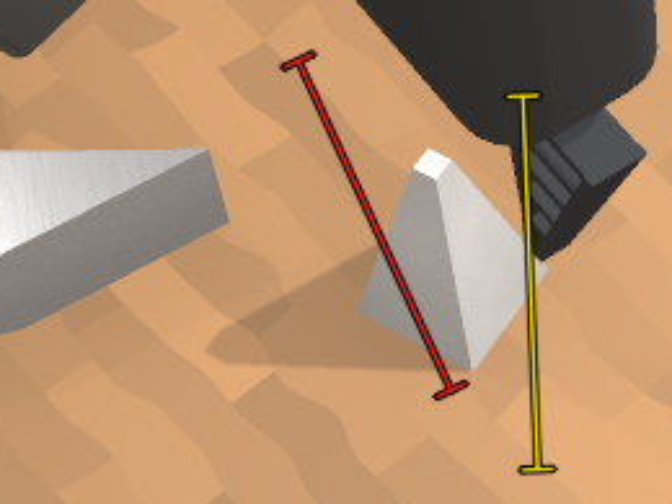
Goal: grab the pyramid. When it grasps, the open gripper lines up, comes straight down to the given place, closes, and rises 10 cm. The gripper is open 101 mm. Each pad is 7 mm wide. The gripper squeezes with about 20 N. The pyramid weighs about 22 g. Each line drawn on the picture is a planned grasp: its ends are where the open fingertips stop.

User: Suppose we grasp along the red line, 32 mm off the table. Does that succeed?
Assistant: No
